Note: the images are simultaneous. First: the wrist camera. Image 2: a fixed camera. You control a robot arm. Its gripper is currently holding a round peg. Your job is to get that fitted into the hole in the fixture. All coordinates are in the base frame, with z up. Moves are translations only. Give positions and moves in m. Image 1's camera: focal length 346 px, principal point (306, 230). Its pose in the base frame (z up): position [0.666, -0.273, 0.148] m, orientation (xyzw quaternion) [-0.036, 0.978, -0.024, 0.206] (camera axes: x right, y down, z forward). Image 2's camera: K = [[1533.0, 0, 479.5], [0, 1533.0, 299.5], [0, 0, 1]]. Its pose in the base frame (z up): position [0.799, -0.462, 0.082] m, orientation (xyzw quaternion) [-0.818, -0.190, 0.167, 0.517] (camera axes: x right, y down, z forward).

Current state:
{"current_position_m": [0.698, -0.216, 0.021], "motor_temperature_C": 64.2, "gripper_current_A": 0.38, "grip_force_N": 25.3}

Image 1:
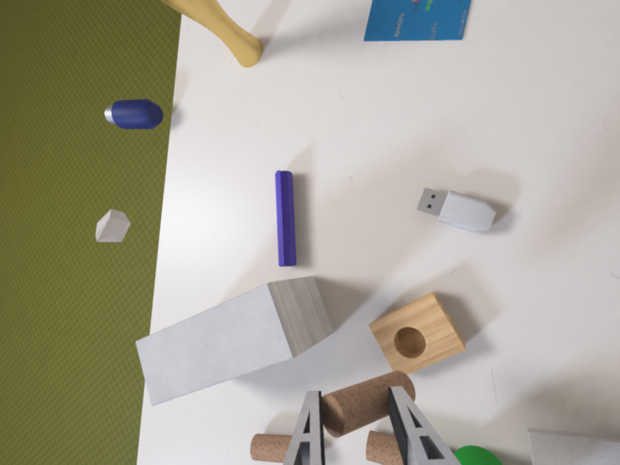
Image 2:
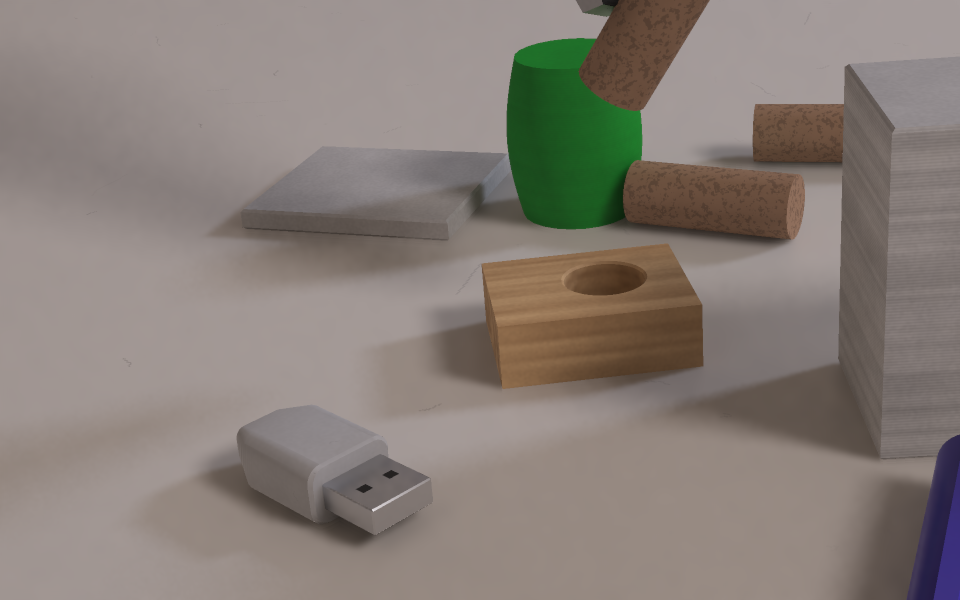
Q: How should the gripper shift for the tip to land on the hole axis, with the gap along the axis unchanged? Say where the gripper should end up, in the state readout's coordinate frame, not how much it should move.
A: [0.700, -0.226, 0.021]

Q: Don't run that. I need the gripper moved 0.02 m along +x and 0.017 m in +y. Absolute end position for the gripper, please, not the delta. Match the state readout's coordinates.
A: [0.718, -0.199, 0.021]

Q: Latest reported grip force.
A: 25.3 N
